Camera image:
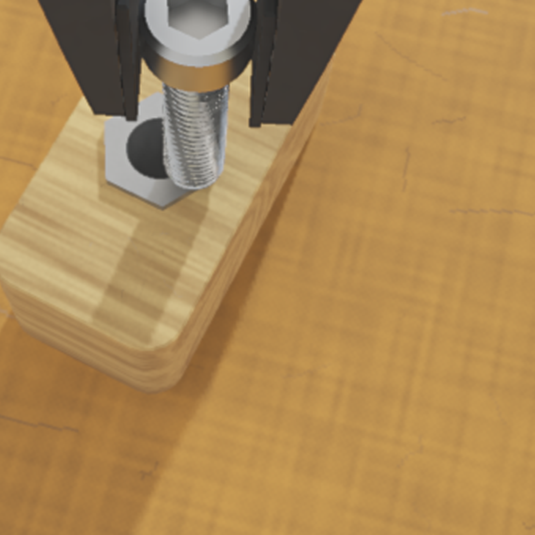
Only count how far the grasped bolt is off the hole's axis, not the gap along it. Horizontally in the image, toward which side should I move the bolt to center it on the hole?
The left.
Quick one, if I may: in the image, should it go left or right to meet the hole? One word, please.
left
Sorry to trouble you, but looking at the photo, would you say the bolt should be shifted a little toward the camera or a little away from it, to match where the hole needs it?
away
